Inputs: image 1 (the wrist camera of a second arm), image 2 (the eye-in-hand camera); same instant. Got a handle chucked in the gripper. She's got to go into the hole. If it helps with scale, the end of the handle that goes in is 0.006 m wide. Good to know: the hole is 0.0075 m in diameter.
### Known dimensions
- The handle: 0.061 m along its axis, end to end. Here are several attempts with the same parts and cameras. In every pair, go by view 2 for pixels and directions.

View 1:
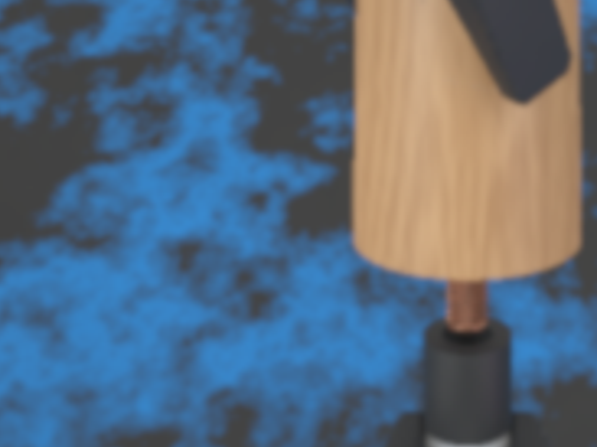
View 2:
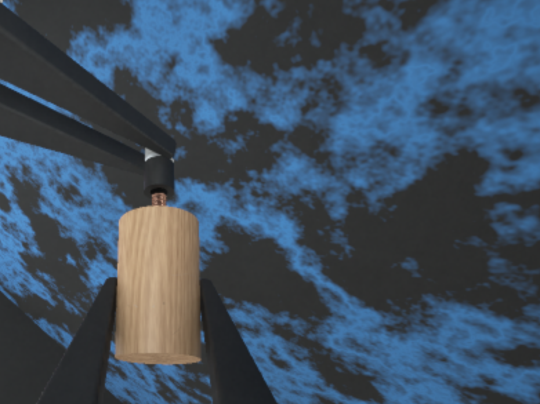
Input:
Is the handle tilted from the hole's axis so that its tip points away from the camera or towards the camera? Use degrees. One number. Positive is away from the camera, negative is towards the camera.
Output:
0
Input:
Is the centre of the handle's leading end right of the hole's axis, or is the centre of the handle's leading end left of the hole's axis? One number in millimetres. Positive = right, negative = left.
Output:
0
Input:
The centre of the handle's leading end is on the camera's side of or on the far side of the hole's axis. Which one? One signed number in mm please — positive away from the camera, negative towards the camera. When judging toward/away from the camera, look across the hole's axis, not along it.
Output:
0
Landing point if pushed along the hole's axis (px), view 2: [159, 192]

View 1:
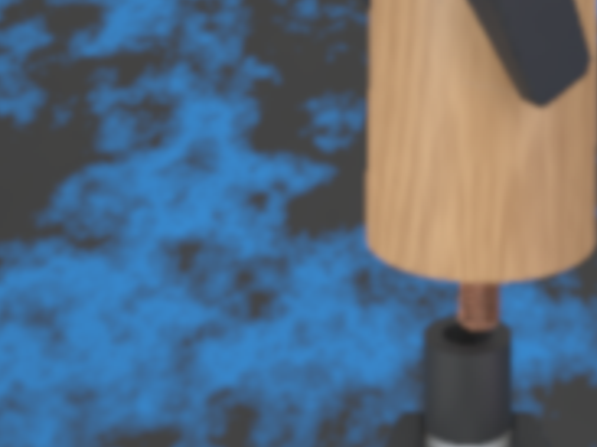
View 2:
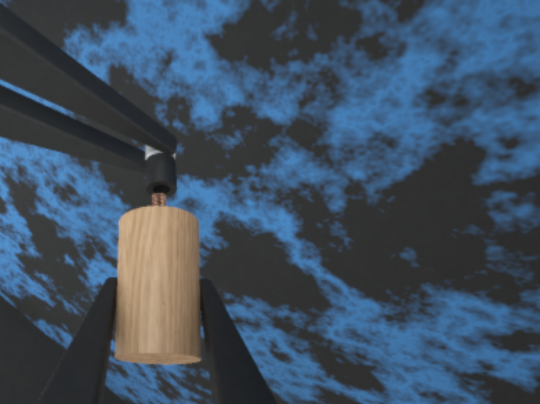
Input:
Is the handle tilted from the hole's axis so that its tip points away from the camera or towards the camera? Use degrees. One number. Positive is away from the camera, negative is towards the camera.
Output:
0
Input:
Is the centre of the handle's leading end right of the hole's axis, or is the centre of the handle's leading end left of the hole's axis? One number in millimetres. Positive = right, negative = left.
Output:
-1
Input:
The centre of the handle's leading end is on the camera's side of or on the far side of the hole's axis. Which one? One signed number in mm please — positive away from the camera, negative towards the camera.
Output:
1
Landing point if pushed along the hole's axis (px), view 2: [158, 191]
